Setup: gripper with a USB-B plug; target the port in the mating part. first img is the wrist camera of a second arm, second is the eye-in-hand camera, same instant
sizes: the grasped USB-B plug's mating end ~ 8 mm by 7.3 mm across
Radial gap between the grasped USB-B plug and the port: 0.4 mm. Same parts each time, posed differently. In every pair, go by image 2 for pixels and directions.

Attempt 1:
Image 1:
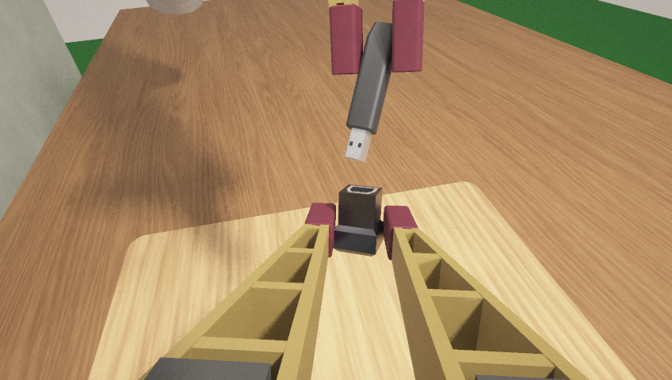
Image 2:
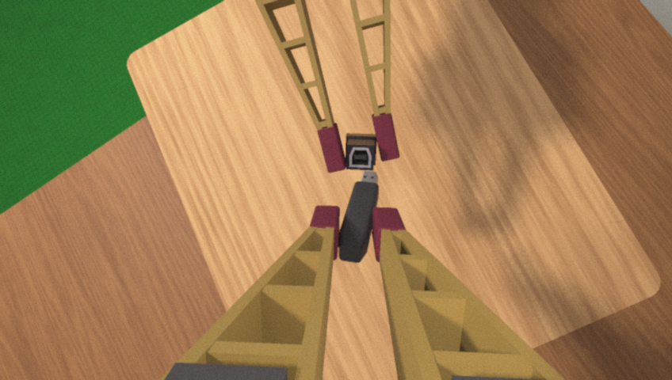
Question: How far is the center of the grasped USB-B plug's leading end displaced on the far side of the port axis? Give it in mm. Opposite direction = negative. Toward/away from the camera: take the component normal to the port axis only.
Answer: 7.2
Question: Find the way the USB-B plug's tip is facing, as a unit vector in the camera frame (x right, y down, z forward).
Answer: [0.22, -0.56, 0.80]

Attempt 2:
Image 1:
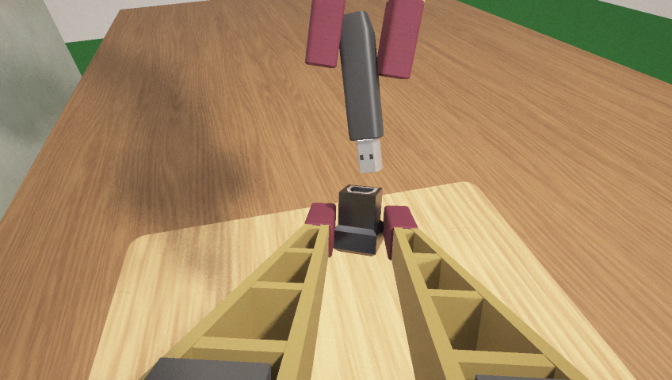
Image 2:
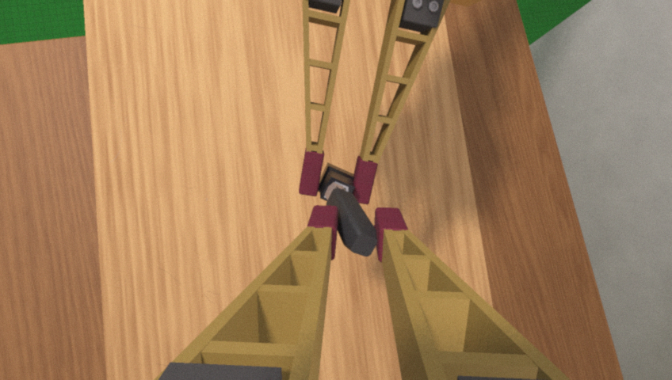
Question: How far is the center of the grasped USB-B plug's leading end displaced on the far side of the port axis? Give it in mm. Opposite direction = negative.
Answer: -4.4
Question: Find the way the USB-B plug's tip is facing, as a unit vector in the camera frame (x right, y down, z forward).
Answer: [-0.21, -0.37, 0.90]

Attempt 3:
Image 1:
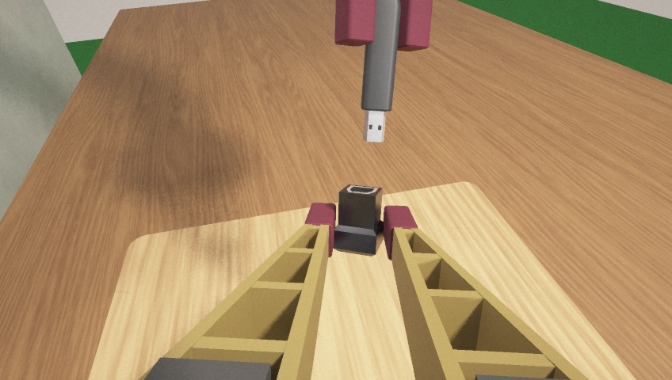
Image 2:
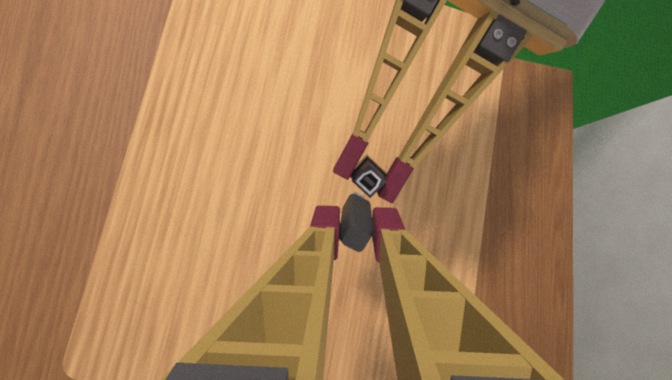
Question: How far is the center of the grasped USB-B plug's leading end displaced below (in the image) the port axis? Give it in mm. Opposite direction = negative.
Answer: 5.5
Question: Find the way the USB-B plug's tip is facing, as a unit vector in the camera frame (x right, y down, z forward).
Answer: [0.06, -0.24, 0.97]

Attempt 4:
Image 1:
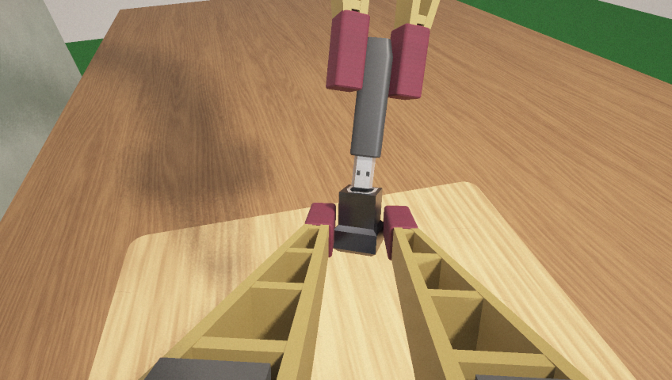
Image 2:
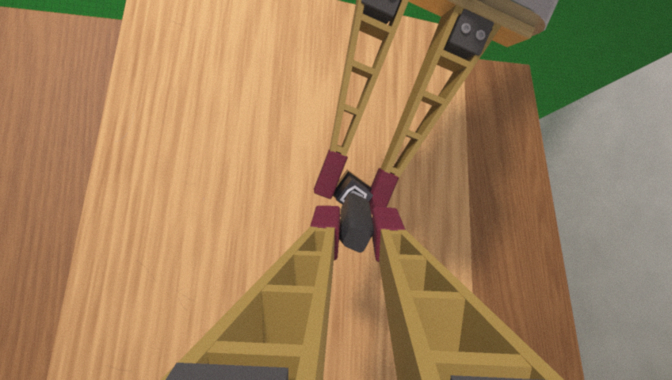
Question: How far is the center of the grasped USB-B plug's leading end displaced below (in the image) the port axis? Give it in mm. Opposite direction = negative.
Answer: 0.3
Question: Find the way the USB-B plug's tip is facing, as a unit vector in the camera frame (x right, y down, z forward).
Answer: [0.04, -0.26, 0.97]
